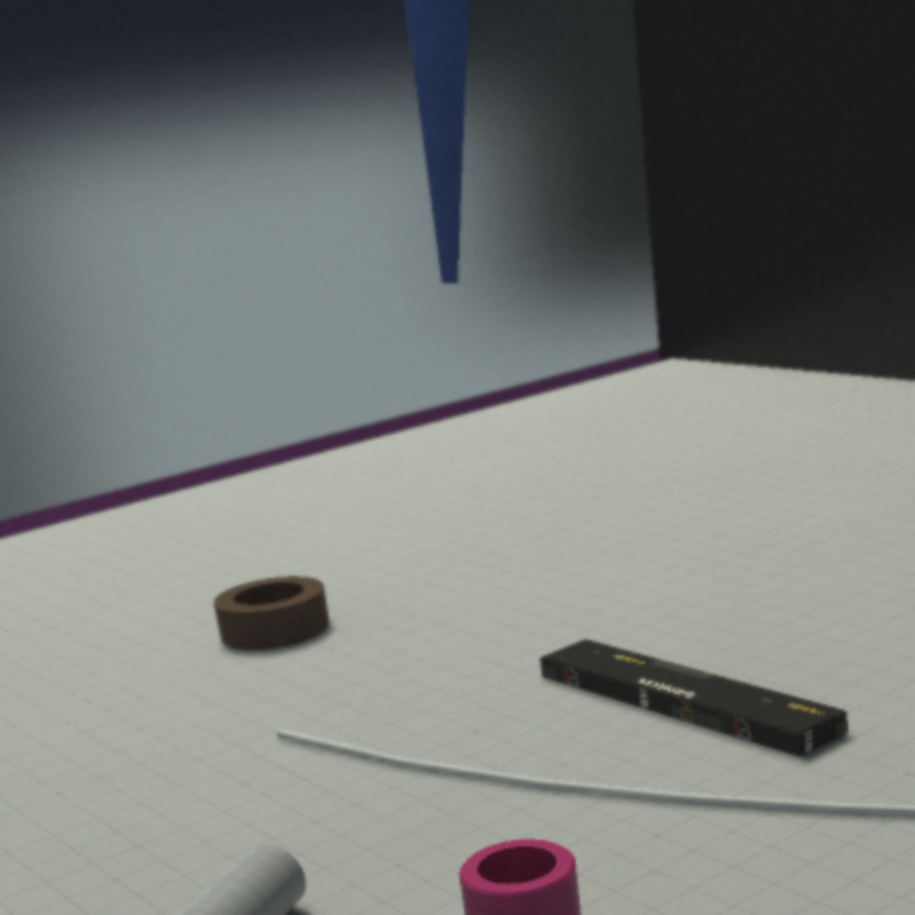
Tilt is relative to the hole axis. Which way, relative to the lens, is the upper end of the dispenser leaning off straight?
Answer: Away from the lens

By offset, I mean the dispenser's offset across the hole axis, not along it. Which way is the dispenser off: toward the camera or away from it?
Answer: Away from the camera, 3.0 mm.

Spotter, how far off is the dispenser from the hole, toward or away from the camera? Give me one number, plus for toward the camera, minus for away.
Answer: -3.0 mm

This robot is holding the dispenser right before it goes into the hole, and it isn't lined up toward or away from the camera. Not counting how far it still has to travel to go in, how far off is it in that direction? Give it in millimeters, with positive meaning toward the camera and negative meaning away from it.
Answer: -3.0 mm

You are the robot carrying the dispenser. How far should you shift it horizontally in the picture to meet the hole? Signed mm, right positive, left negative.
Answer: -0.7 mm

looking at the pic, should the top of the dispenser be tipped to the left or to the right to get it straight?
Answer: left

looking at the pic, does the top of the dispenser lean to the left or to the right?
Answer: right

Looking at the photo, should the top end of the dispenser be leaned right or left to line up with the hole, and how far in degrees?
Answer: Left, 5°
